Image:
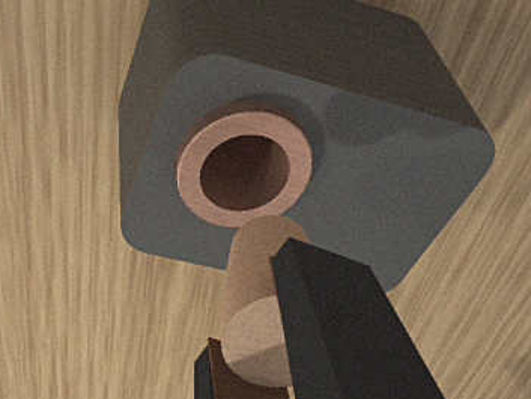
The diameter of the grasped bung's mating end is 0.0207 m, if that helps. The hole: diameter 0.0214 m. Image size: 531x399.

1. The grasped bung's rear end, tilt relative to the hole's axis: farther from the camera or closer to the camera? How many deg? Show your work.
If it were straight, the grasped bung would be seen about 42° from end-on
It's seen about 33° from end-on
Its rear end leans 42 - 33 = 9° closer to the camera, so its tip points farther from the camera
Final answer: 9° closer
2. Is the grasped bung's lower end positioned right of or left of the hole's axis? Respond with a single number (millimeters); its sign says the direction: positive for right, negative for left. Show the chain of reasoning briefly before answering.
Tip at (269, 248), hole at (244, 174)
Gap along the axis ≈ 26.6 mm
Pushed straight in, it lands at (252, 175)
Its miss has a component of 7.7 px right
Scale that way ≈ 4.31 px/mm
Offset = 7.7 / 4.31 = 1.8 mm
Final answer: +1.8
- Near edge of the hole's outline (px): (236, 136)
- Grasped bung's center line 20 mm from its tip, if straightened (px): (284, 315)
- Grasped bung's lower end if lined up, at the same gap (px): (260, 248)
